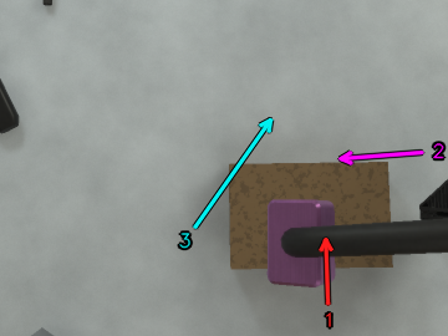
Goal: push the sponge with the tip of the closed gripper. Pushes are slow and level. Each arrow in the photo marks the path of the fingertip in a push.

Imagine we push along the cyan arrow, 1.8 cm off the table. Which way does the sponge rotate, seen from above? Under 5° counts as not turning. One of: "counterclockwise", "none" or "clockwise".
clockwise
